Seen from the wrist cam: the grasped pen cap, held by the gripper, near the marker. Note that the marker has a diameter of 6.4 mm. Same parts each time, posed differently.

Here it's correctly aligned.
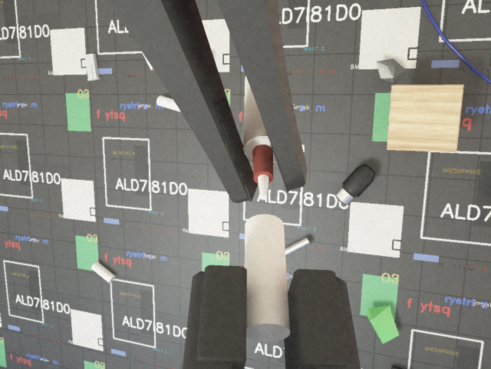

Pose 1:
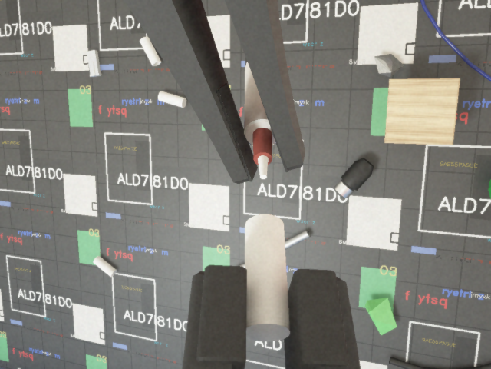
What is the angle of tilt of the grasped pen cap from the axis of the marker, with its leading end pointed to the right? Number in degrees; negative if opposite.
0

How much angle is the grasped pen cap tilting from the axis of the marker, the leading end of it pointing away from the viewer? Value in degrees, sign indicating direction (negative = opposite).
0
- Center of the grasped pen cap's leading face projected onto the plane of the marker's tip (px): (263, 176)
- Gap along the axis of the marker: 17 mm

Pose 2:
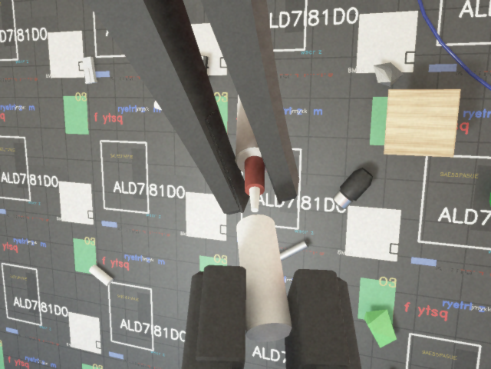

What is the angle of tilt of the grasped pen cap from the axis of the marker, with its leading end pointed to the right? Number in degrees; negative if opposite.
-6

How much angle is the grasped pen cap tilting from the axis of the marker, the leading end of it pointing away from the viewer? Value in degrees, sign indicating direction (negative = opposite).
0
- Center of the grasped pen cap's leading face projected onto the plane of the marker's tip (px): (255, 206)
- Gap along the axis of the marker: 7 mm

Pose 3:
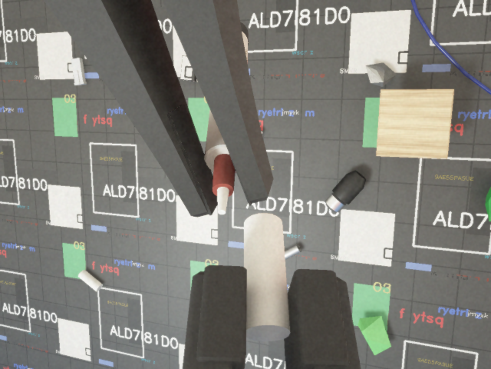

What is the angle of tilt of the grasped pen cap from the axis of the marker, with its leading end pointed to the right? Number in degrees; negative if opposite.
-1

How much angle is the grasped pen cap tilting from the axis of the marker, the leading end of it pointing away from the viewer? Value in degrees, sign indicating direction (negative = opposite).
-3
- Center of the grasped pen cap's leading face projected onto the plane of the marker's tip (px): (263, 222)
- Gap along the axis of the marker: 0 mm

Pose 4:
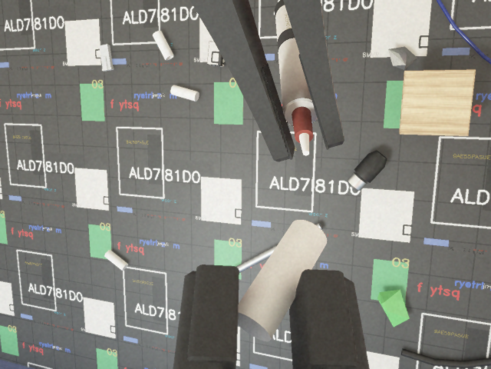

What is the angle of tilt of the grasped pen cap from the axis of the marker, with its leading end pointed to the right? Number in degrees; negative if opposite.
31
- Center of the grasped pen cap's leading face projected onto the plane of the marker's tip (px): (301, 158)
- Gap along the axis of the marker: 28 mm

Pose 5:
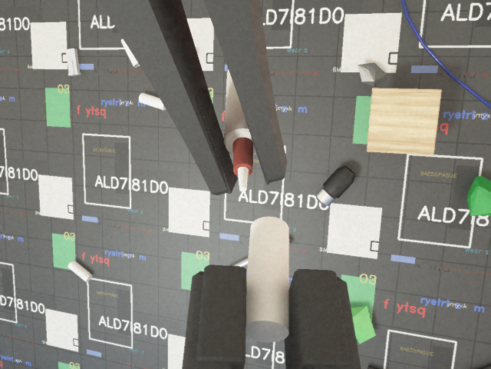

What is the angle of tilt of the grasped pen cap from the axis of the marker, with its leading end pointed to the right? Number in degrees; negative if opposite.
4

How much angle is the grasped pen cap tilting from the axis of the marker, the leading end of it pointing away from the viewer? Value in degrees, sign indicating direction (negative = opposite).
4
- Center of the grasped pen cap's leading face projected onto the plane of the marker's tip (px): (268, 195)
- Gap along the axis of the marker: 11 mm

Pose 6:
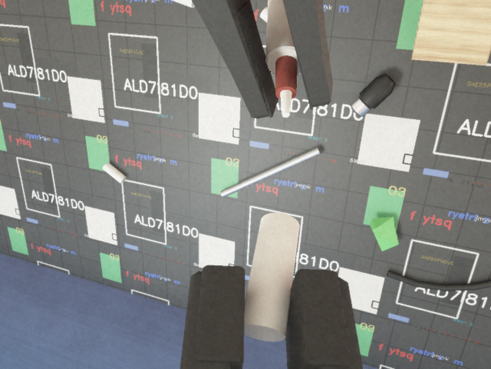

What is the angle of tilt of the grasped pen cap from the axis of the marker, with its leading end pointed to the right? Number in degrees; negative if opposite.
7

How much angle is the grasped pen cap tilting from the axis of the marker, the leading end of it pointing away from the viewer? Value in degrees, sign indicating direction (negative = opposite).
9
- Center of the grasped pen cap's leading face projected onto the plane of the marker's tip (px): (281, 140)
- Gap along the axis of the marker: 26 mm

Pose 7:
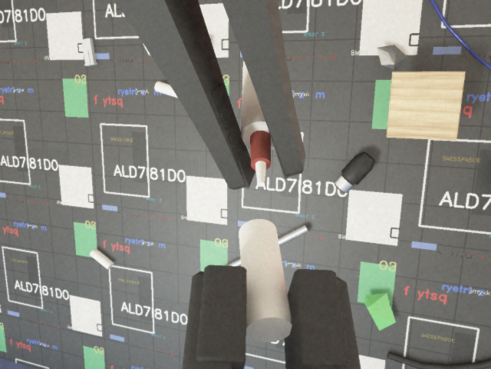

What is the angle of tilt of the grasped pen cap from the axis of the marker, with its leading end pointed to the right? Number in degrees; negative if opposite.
-5

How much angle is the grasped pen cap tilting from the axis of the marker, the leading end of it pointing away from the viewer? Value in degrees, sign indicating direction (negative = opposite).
9
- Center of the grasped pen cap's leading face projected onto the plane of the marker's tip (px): (257, 197)
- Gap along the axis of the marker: 12 mm
